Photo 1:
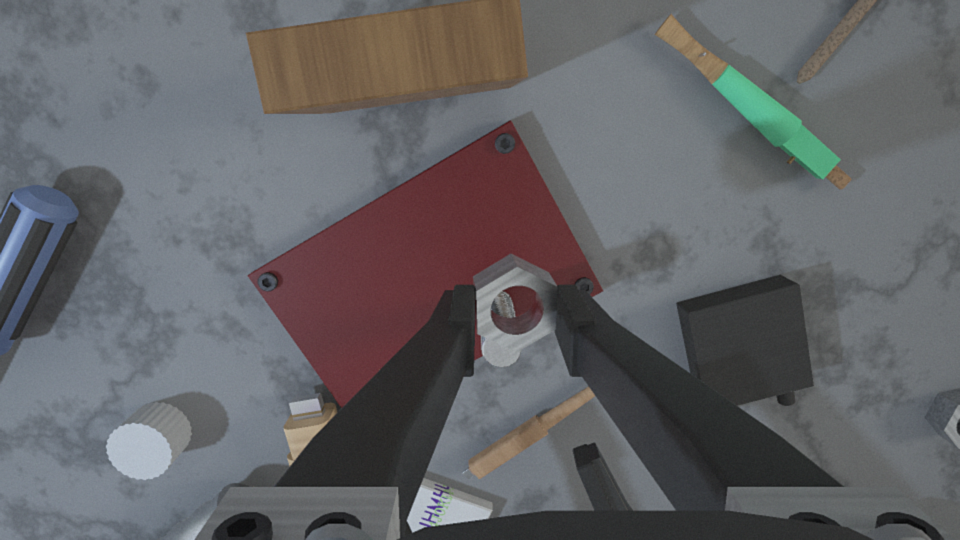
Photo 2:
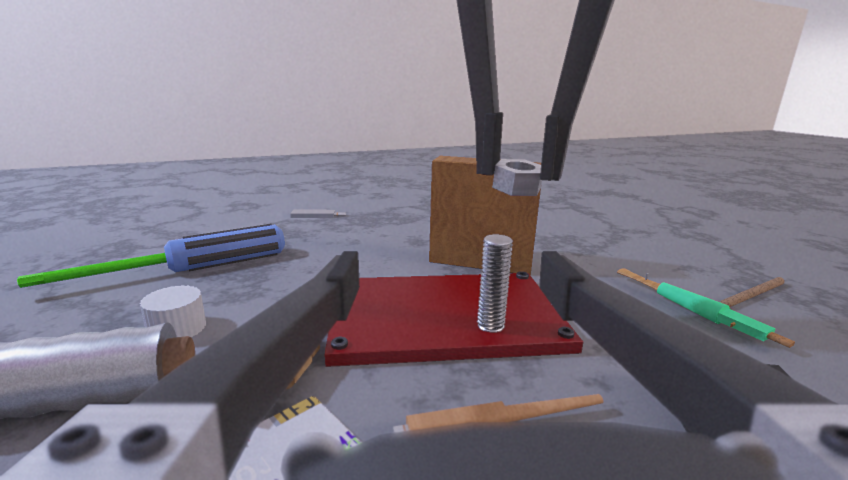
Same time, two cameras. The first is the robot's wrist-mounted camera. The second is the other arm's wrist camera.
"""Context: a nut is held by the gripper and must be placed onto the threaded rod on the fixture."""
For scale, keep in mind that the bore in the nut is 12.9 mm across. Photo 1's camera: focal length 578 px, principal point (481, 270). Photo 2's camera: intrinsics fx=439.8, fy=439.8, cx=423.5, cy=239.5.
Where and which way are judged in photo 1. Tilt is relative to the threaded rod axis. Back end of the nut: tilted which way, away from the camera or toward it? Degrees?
Away from the camera, 5°
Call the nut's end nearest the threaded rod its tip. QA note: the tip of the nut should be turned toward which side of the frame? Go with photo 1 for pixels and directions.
Right
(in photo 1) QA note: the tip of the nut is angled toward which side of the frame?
Left
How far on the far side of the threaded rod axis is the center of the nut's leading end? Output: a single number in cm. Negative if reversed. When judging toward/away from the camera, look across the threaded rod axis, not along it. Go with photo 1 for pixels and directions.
-2.18
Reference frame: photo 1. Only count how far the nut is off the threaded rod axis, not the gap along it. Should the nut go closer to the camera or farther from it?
Farther
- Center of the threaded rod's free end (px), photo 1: (501, 349)
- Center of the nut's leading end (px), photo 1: (511, 294)
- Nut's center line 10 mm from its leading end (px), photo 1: (517, 310)
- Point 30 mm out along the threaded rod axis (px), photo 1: (508, 398)
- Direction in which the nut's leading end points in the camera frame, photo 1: [-0.10, -0.34, 0.94]
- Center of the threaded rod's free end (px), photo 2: (498, 239)
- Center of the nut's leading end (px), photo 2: (516, 188)
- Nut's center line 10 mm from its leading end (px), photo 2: (520, 166)
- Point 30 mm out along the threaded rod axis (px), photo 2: (504, 166)
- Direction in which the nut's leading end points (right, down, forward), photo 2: [-0.06, 0.89, 0.45]
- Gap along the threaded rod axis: 1.66 cm
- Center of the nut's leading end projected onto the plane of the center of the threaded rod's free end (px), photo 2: (513, 224)
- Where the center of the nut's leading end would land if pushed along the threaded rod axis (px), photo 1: (507, 276)
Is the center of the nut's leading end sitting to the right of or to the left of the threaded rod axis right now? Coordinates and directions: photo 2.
Right
